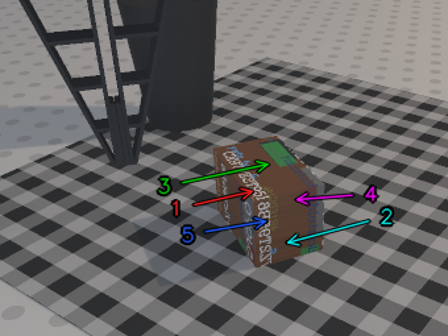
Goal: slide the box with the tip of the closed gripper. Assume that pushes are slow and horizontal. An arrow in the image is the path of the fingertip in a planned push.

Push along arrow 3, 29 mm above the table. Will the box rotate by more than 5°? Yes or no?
Yes
